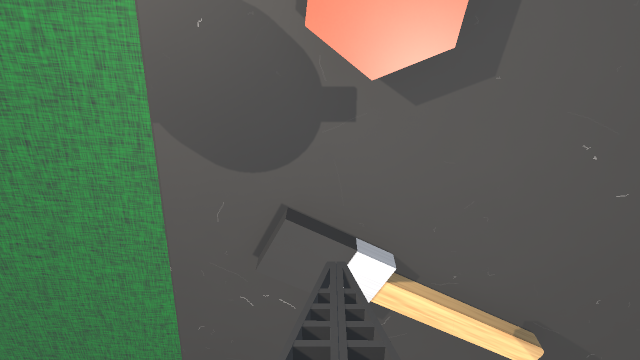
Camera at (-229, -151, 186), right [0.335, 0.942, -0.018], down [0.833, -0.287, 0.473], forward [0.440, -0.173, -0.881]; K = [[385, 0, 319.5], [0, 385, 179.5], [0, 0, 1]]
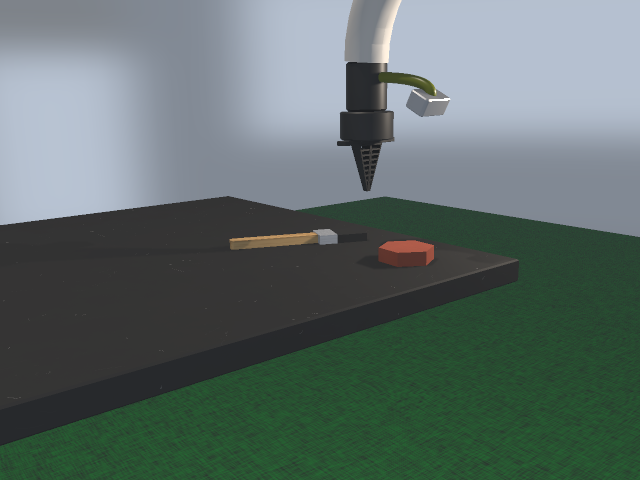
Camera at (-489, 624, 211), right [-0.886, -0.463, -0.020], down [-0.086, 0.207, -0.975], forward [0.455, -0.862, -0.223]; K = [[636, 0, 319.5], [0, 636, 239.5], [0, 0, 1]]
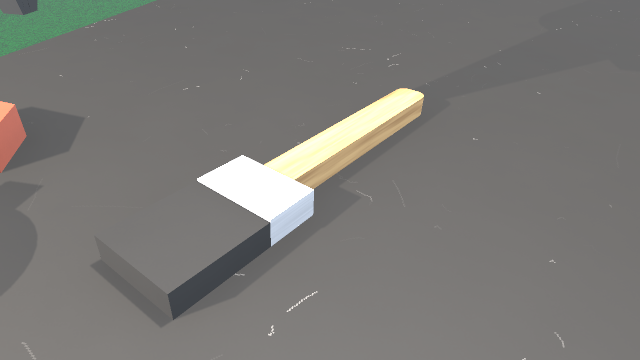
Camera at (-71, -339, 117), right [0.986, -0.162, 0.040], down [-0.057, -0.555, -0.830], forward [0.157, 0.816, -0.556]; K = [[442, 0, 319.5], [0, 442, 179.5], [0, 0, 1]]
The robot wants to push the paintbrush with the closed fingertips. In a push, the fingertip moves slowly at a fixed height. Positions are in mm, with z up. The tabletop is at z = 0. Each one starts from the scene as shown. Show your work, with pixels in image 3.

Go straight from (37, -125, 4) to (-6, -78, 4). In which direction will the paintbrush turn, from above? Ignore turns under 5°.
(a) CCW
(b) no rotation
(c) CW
Center of mass: (289, 176)
Path: (436, 125) to (346, 95)
Looking along the push, its line passes 98 mm right of the center of mass.
Pushing on the right turns it counterclockwise.
Answer: a

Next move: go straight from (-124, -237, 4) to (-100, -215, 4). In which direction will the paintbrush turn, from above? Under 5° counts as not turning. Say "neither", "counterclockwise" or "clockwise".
Center of mass: (289, 176)
Path: (83, 310) to (171, 254)
The line of the push goes through the center of mass.
That leaves almost no lever to turn it.
Answer: neither

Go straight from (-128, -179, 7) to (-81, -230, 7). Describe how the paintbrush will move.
Center of mass: (289, 176)
Path: (108, 193) to (224, 274)
Looking along the push, its line passes 60 mm right of the center of mass.
Pushing on the right turns it counterclockwise.
Answer: It slides, and turns counterclockwise by about 25° (seen from above).

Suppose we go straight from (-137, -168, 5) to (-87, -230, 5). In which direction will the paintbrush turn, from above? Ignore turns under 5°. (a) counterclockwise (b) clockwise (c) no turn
Center of mass: (289, 176)
Path: (94, 185) to (204, 281)
Looking along the push, its line passes 63 mm right of the center of mass.
Pushing on the right turns it counterclockwise.
Answer: a

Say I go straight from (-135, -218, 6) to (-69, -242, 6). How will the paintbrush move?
Center of mass: (289, 176)
Path: (62, 265) to (262, 299)
Looking along the push, its line passes 71 mm right of the center of mass.
Pushing on the right turns it counterclockwise.
Answer: It slides, and turns counterclockwise by about 20° (seen from above).
